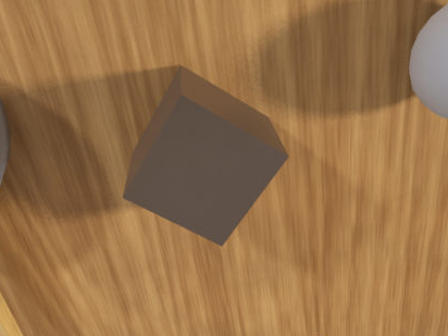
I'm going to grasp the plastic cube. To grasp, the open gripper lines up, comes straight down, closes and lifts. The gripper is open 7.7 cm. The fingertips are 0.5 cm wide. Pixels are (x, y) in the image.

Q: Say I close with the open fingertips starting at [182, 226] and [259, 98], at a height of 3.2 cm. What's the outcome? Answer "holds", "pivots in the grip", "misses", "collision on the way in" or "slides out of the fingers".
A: holds
